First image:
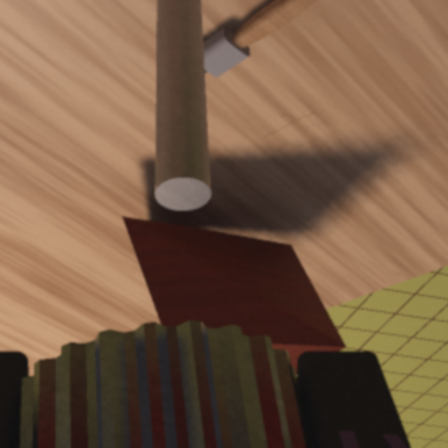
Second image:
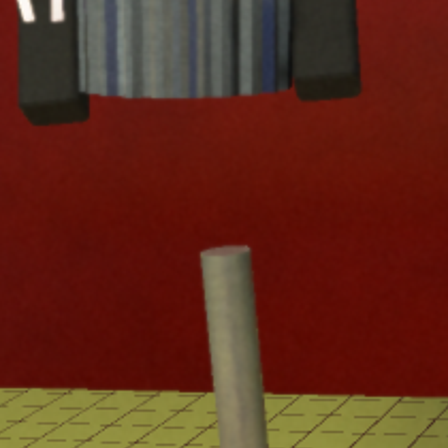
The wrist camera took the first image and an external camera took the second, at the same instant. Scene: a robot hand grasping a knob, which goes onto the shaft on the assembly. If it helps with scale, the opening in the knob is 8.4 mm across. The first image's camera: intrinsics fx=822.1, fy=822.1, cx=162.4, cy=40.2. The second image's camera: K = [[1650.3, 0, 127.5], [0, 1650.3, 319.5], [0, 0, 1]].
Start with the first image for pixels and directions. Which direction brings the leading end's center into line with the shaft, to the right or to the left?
right

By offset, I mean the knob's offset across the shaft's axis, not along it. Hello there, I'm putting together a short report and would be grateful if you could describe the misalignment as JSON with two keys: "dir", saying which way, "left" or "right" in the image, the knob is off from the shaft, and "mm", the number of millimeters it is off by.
{"dir": "left", "mm": 4}

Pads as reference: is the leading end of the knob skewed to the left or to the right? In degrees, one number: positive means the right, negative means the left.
-5

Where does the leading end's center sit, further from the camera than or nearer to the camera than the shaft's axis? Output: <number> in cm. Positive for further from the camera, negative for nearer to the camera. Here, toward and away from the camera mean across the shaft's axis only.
0.2

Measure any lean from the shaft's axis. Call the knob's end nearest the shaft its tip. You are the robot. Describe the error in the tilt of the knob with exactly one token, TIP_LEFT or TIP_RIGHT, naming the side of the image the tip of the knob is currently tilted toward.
TIP_LEFT

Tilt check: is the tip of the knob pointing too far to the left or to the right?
left
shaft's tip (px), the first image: [183, 194]
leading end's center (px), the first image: [157, 388]
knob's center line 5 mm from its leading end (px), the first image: [161, 430]
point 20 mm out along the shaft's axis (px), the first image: [185, 325]
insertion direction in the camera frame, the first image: [0.00, -0.70, 0.72]
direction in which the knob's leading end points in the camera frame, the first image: [-0.09, -0.69, 0.72]
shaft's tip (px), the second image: [225, 251]
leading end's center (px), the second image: [185, 88]
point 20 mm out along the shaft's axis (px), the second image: [213, 128]
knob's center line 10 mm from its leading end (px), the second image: [185, 24]
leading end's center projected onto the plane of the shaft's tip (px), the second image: [202, 255]
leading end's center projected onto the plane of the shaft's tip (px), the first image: [158, 203]

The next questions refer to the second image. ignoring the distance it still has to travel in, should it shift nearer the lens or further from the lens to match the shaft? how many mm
further from the lens, 2 mm

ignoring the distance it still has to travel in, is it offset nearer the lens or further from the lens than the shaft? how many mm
nearer the lens, 2 mm
